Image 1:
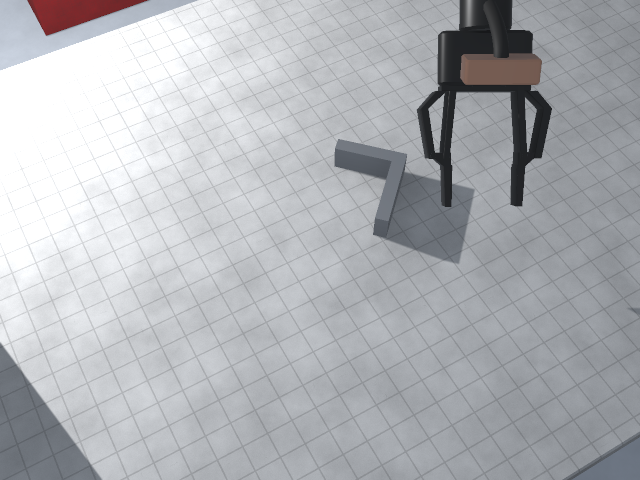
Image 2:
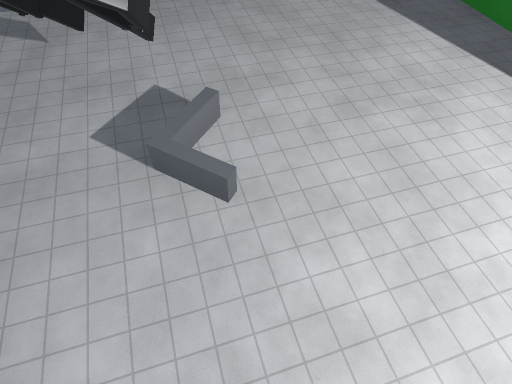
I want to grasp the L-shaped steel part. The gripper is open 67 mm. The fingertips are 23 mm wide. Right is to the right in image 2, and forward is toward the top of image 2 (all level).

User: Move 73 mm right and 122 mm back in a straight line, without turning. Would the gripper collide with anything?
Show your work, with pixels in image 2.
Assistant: Path of the gripper's tip: (115, 23) to (169, 101)
Height above the table: 82 mm to 82 mm
Nothing is in the way.
Answer: No.
